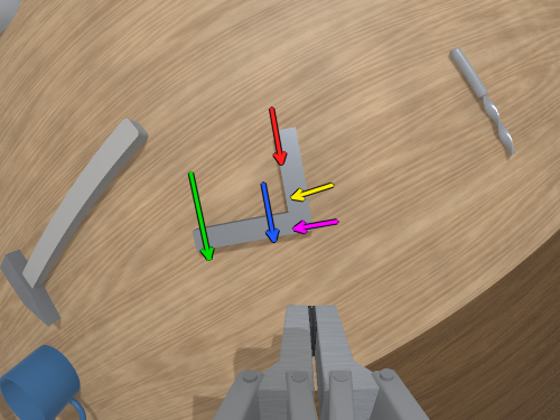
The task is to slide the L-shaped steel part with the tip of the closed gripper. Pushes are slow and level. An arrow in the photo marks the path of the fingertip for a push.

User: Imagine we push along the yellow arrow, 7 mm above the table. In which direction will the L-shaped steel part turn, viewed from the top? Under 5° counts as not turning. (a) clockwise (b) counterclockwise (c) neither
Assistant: c
